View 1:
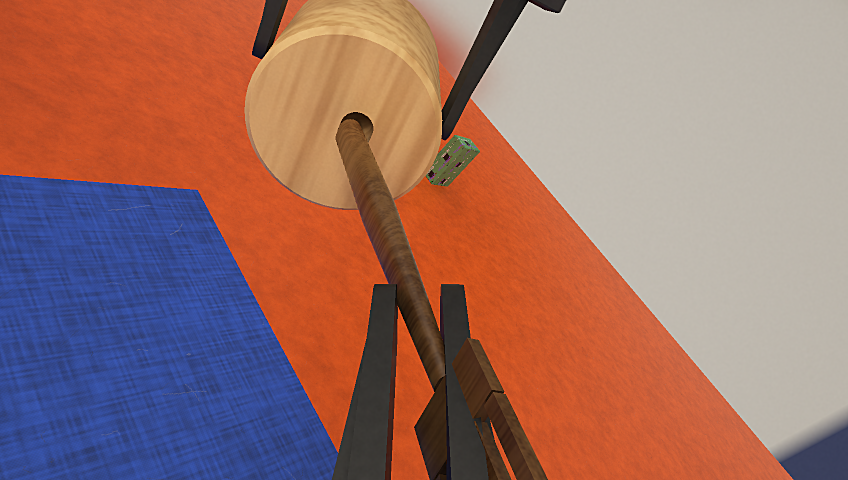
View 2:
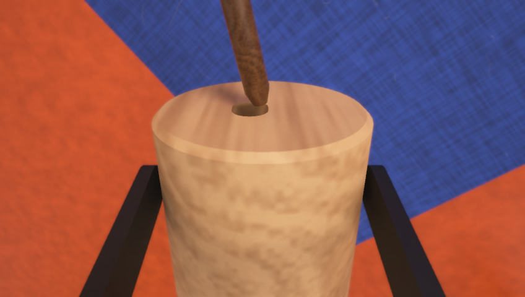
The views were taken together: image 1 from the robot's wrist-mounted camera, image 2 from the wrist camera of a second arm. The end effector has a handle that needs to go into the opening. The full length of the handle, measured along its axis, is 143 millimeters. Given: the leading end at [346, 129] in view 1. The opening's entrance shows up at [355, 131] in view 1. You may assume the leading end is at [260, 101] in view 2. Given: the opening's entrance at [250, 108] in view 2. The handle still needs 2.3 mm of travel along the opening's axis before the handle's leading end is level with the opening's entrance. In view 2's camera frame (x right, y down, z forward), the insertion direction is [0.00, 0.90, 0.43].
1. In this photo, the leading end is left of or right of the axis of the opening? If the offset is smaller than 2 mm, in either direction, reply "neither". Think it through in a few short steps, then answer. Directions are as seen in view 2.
Leading end at [260, 101], opening at [250, 108]
Gap along the axis ≈ 2.3 mm
Pushed straight in, it lands at [260, 109]
Its miss has a component of 10.1 px right
Scale that way ≈ 3.61 px/mm
Offset = 10.1 / 3.61 = 2.8 mm
=> Right
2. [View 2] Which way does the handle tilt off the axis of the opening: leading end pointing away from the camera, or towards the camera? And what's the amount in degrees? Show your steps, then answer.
If it were straight, the handle would be seen about 72° from end-on
It's seen about 64° from end-on
Its rear end leans 72 - 64 = 8° towards the camera, so its leading end points away from the camera
=> 8° away
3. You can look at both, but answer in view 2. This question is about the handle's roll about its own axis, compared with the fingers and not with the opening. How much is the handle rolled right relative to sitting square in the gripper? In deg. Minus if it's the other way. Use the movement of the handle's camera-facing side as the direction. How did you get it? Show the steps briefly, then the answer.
Across its leading end, its midline runs from [253, 102] to [267, 100]
Square in the fingers, that would run from [253, 104] to [266, 98]
So it's rolled about 25° left
=> -25
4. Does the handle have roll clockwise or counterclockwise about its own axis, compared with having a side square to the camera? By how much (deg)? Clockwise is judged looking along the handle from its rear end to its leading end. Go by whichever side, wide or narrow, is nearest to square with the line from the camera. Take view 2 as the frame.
6° clockwise
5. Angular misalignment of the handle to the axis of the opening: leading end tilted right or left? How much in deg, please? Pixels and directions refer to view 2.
12° right
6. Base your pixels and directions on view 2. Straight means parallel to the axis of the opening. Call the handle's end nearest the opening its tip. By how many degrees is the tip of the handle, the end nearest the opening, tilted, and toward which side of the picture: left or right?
12° to the right
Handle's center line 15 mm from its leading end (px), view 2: [247, 48]
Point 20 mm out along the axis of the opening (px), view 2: [248, 33]
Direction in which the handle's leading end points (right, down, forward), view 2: [0.21, 0.81, 0.55]
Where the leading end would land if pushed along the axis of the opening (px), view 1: [347, 125]
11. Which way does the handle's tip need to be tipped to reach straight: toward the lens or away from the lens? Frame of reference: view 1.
Toward the lens, by 7°.
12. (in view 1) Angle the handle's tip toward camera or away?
toward
